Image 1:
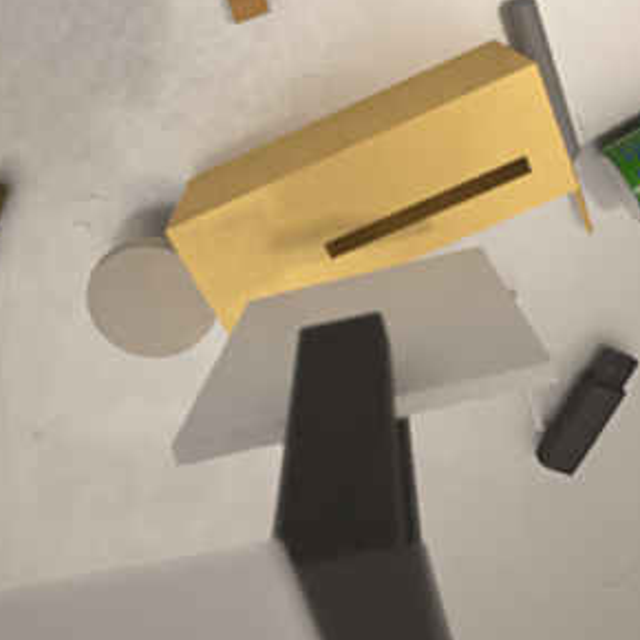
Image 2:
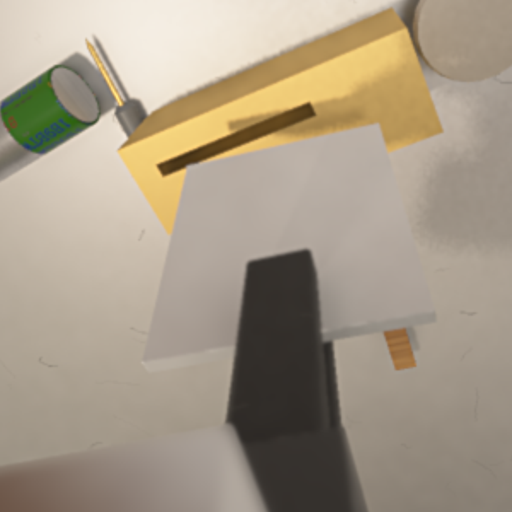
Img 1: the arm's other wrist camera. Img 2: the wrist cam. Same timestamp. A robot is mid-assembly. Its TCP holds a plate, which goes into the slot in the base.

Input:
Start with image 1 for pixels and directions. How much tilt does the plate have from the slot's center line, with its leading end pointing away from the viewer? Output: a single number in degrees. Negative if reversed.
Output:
11

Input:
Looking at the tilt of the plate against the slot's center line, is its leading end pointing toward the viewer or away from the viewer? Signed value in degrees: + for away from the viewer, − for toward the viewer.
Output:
11

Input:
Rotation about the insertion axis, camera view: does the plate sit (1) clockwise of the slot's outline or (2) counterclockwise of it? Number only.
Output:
1

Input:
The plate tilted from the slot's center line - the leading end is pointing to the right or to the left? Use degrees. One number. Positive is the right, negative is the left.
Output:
2

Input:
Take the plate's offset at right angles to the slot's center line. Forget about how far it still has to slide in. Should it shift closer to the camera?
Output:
Yes

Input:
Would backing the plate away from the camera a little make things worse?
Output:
Yes

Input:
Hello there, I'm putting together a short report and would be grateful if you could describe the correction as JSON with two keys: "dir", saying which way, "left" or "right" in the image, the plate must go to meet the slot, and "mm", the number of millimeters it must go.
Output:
{"dir": "right", "mm": 19.4}

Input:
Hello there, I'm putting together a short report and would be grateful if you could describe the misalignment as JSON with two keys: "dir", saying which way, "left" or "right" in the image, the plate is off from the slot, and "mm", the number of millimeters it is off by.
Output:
{"dir": "left", "mm": 19.4}
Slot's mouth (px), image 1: (426, 208)
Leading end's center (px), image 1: (364, 279)
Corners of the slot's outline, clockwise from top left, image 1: (323, 244), (526, 154), (532, 172), (331, 260)
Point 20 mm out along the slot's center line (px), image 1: (439, 239)
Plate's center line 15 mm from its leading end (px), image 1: (364, 300)
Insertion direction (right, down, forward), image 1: [-0.06, -0.37, 0.93]
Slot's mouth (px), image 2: (233, 140)
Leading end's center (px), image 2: (282, 149)
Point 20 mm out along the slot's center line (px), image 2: (223, 165)
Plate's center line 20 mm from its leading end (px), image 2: (283, 192)
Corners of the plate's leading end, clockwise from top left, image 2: (187, 165), (378, 122), (380, 132), (191, 174)
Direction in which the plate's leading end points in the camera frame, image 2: [-0.02, -0.58, 0.82]
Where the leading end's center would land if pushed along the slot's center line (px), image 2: (288, 120)
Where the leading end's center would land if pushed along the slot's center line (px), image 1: (357, 237)

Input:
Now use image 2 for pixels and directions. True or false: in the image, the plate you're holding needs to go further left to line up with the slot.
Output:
True

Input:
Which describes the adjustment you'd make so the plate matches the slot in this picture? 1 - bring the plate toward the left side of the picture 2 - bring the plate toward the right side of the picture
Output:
1
